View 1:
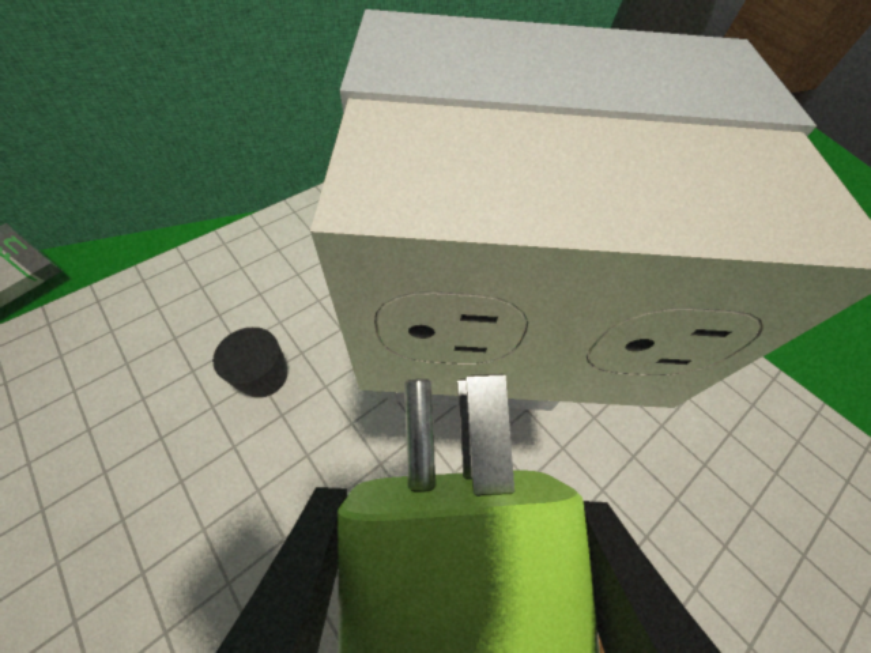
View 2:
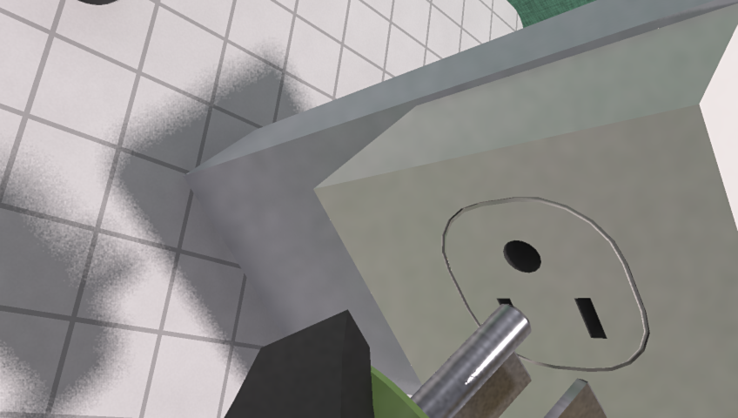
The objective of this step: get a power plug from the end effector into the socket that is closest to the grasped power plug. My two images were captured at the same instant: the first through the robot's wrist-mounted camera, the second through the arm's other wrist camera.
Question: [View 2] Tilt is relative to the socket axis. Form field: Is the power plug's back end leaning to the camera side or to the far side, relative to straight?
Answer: The back end leans 18.5° to the far side.
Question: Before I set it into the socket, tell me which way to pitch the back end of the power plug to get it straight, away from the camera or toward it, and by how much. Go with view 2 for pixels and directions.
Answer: Toward the camera by 18.5°
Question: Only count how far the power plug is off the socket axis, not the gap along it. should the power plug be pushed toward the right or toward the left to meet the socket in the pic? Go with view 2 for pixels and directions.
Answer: toward the left
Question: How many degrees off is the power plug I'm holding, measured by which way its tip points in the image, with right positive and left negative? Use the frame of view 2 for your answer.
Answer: 11.0°
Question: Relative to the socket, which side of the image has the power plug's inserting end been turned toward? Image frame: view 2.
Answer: Right
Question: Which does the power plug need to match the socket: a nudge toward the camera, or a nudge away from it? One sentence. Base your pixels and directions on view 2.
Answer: It needs a nudge away from the camera.
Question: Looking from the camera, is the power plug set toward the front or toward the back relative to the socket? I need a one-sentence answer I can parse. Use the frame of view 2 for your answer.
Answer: It is set toward the front.
